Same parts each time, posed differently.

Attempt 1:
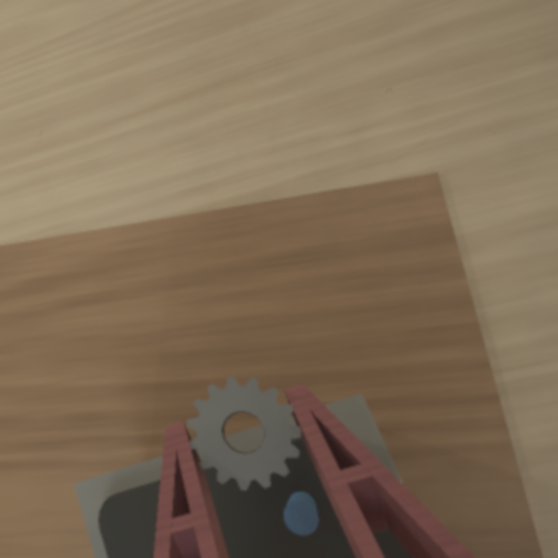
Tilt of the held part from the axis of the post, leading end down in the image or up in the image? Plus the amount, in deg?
2° up

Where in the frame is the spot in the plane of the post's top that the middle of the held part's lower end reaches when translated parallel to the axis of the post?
(247, 433)

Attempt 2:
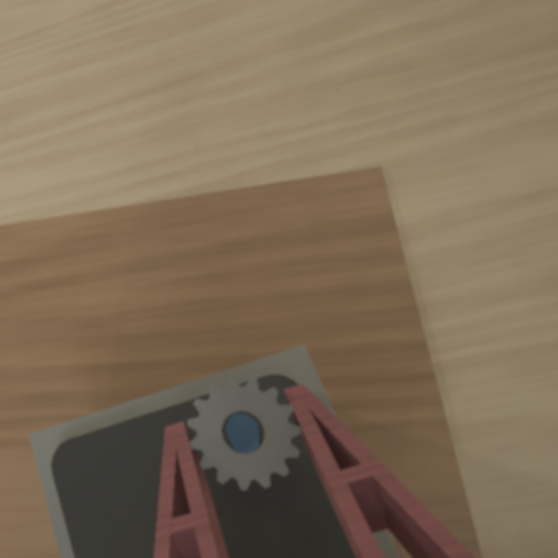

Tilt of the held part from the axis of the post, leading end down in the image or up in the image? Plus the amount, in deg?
5° up

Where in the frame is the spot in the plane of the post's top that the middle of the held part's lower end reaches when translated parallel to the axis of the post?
(245, 435)

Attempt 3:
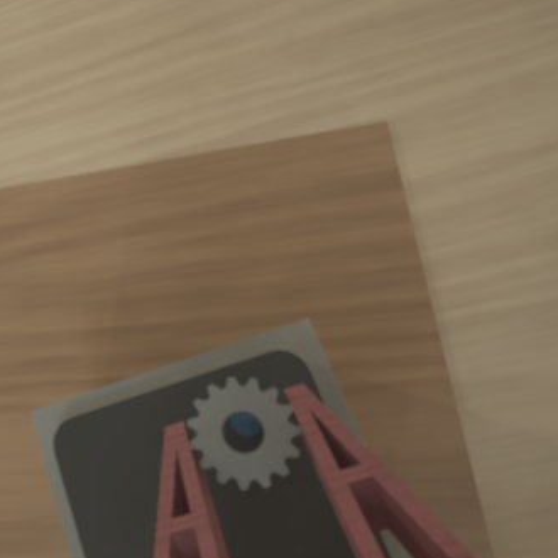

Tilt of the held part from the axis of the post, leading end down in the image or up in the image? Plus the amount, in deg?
0°

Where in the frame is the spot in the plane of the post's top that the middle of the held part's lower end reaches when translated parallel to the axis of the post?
(244, 432)

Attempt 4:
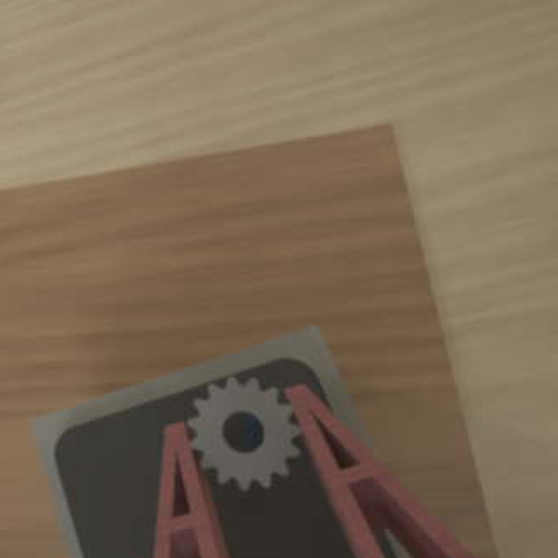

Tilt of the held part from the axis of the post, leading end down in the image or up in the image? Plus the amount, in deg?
0°

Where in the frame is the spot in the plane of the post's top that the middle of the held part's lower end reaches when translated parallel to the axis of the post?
(243, 432)

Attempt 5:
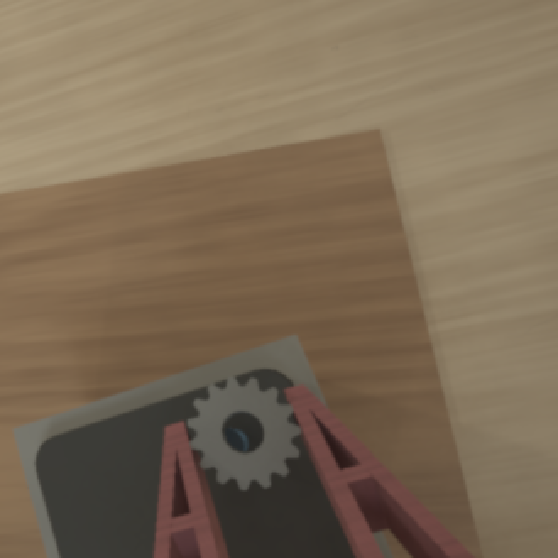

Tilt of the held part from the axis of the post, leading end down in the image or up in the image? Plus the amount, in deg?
0°

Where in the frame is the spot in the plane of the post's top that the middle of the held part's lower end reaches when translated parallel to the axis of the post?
(244, 432)
